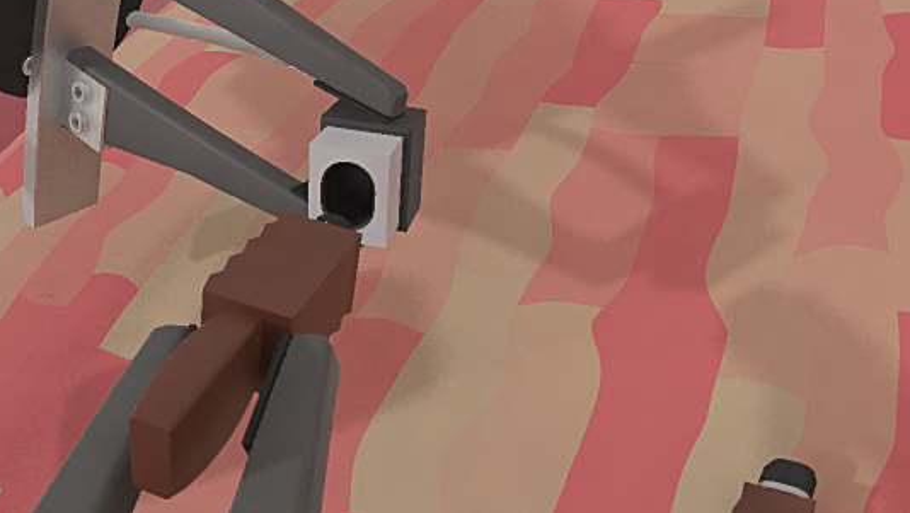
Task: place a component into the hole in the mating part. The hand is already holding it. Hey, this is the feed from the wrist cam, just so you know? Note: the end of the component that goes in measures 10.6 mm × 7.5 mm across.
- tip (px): [334, 240]
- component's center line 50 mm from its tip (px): [197, 402]
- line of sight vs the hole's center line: 28°
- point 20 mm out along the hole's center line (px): [311, 245]
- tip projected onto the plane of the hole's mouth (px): [356, 208]
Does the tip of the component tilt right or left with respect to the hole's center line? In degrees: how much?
right, 1°
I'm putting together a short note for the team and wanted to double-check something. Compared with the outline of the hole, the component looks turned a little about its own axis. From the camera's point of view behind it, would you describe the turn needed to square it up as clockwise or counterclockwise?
Counterclockwise
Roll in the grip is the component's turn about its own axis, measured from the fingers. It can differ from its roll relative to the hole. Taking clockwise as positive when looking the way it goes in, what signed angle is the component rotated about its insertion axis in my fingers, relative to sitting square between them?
15°
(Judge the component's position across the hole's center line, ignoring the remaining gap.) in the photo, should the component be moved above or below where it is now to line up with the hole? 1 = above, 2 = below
1
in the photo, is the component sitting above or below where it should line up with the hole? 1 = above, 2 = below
2
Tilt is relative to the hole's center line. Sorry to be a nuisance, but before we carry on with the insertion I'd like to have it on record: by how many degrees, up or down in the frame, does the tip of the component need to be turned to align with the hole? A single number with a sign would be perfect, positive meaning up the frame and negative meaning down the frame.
+3°
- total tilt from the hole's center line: 3°
